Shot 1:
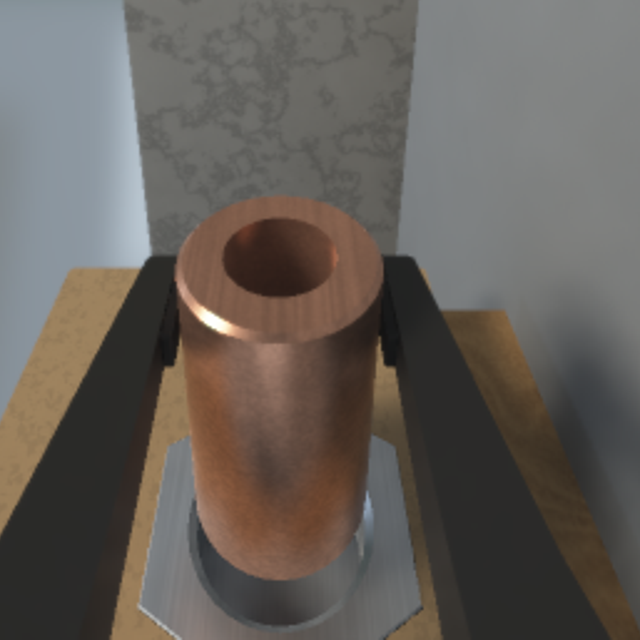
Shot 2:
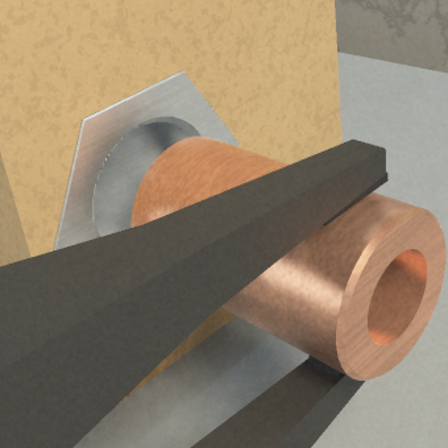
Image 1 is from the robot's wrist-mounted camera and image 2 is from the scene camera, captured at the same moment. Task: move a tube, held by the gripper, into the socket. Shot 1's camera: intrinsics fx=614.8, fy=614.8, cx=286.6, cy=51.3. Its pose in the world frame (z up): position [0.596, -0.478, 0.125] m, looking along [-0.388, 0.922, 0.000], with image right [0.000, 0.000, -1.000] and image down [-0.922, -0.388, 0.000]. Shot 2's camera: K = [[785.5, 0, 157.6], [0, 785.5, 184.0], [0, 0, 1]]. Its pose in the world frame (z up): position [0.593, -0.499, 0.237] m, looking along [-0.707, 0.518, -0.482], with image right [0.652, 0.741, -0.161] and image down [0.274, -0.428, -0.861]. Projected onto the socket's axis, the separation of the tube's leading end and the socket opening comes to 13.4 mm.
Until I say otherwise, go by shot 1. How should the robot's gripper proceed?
It's lined up and straight, so slide it straight in.
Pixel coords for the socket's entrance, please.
x=281, y=517
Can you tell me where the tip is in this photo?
x=281, y=480
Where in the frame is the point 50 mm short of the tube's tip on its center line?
x=280, y=318
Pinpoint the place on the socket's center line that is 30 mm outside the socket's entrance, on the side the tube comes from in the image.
x=280, y=432
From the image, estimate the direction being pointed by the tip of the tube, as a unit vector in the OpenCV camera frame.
[0.00, 0.92, 0.39]
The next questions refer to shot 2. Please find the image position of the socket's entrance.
x=155, y=192
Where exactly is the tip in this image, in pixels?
x=187, y=206
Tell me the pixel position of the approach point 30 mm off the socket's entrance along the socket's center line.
x=230, y=225
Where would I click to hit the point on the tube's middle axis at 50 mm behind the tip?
x=335, y=270
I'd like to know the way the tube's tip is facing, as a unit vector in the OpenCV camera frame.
[-0.65, -0.27, 0.71]
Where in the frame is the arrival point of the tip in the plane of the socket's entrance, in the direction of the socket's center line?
x=155, y=192
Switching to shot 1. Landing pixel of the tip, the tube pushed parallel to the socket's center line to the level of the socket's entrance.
x=281, y=516
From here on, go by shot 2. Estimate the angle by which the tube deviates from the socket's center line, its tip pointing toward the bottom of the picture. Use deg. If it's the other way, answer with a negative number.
0
